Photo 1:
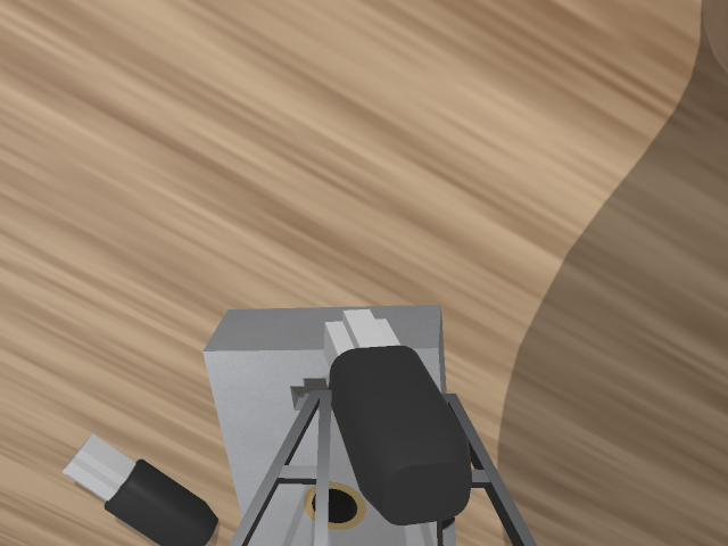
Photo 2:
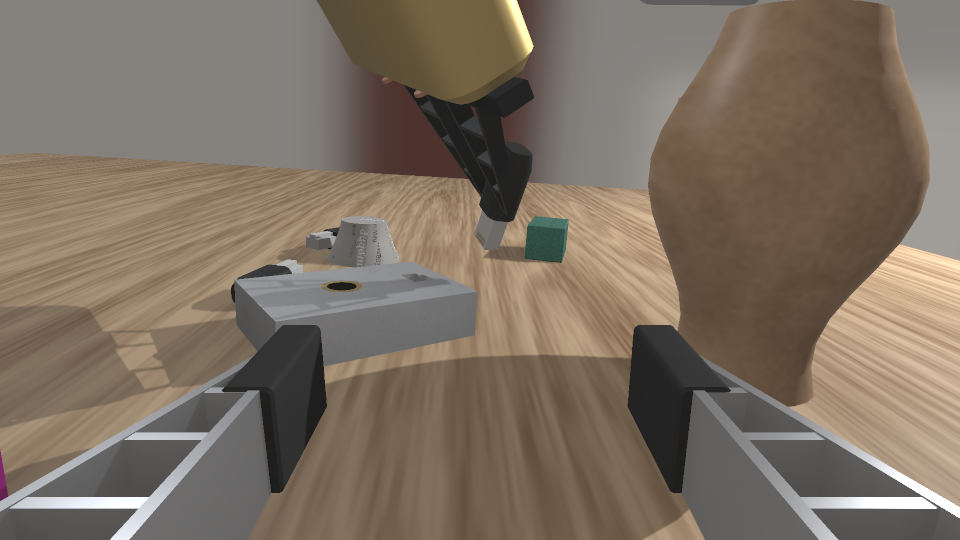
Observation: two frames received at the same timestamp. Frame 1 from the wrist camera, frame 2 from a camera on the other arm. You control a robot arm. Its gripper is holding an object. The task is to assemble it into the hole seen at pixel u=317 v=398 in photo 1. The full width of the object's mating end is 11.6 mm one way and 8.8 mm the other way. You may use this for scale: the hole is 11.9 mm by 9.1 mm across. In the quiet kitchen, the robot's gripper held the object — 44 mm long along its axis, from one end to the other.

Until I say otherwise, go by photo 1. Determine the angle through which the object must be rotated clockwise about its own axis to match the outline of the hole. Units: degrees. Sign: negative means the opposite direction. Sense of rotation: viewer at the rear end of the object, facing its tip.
-9
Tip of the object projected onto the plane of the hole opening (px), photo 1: (365, 294)
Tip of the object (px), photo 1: (354, 335)
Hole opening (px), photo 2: (414, 277)
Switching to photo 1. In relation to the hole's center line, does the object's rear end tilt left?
No
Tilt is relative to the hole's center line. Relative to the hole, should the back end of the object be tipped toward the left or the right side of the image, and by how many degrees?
Toward the left side, 19 degrees
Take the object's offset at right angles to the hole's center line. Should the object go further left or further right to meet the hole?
left
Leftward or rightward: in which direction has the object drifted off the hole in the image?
Rightward
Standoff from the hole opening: 16.0 mm
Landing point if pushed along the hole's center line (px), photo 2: (483, 278)
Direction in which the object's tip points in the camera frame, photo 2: [-0.28, 0.82, 0.50]
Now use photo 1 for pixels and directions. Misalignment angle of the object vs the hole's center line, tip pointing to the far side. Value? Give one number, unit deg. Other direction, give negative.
8
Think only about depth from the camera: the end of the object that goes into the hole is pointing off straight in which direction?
Away from the camera
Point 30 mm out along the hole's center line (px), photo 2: (417, 207)
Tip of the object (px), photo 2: (485, 242)
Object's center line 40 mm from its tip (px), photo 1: (418, 474)
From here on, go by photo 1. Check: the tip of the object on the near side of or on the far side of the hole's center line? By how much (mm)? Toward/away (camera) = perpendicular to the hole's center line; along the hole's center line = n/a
Near side, 29.7 mm
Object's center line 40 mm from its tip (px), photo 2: (514, 157)
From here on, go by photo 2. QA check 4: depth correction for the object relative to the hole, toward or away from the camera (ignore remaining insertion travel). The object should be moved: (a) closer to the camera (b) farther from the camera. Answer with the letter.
a
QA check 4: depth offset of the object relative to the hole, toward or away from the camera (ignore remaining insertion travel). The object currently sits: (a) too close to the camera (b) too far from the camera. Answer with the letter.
b
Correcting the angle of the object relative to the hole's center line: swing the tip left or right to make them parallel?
Right
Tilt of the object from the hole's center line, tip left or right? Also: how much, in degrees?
Left, 12 deg
